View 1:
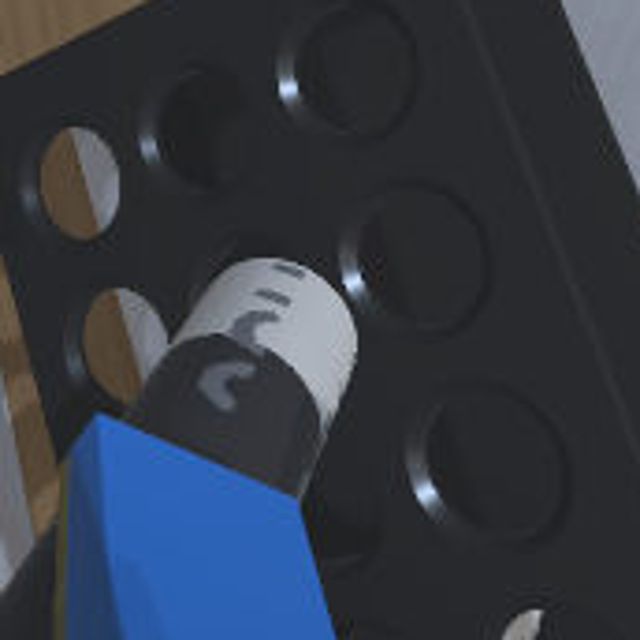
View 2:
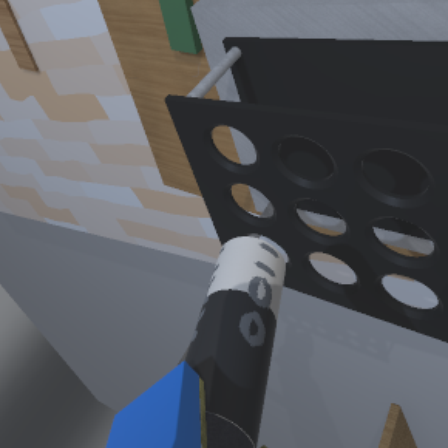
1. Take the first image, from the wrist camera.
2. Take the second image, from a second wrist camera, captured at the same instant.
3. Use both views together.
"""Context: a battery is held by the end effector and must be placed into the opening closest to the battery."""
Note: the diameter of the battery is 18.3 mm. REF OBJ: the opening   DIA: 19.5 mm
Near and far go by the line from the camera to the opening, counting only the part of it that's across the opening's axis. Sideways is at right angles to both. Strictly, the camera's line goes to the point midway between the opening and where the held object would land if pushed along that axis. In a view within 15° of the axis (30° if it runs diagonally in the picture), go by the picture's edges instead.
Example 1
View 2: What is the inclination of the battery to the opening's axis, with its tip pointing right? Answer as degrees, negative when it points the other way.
-12
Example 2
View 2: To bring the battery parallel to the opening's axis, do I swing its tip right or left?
right
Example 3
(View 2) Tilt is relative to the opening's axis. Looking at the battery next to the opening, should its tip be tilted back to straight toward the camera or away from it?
Its tip should be tilted back toward the camera.
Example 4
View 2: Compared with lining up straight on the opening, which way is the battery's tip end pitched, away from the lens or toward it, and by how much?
Away from the lens, 17°
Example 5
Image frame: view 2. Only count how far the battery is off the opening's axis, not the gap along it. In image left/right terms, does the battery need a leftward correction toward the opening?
Yes
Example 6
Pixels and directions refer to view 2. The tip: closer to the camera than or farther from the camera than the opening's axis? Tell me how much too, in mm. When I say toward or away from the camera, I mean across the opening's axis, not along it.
closer, 2.1 mm
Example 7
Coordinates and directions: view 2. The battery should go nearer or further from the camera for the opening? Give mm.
Further, 2.1 mm.
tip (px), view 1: [277, 331]
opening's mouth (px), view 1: [413, 259]
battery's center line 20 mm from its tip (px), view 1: [228, 426]
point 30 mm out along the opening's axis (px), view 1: [311, 293]
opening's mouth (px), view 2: [303, 162]
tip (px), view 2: [252, 261]
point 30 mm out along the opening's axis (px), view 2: [262, 230]
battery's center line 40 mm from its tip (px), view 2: [217, 403]
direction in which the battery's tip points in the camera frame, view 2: [0.27, -0.44, 0.86]
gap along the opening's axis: 41.4 mm
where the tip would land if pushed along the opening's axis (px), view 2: [310, 162]
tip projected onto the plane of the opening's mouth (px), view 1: [424, 276]
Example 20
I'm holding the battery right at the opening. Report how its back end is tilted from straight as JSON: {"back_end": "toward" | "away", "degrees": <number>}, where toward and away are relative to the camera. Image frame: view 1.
{"back_end": "toward", "degrees": 8}
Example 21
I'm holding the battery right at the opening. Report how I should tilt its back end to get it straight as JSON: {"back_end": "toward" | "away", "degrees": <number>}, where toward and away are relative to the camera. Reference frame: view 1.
{"back_end": "away", "degrees": 8}
